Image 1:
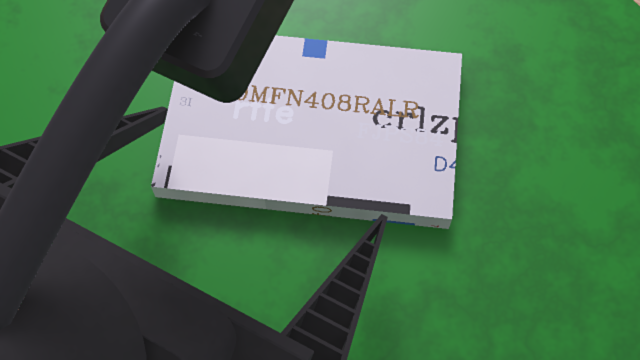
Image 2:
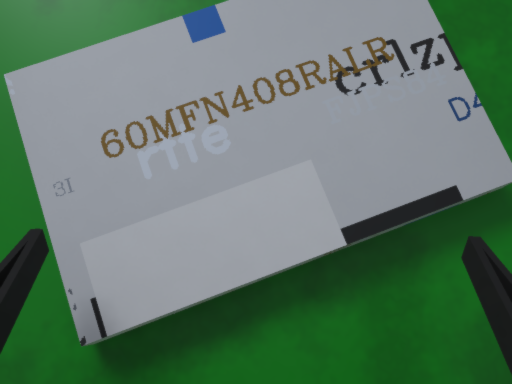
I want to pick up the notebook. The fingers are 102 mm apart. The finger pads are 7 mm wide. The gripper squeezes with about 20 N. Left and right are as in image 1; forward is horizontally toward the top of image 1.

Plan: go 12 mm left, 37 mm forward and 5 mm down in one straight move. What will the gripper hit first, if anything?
Nothing
